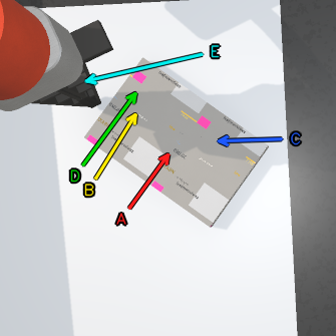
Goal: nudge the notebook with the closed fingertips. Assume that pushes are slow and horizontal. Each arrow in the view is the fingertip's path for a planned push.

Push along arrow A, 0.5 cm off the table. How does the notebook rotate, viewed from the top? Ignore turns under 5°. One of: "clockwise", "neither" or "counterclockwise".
neither
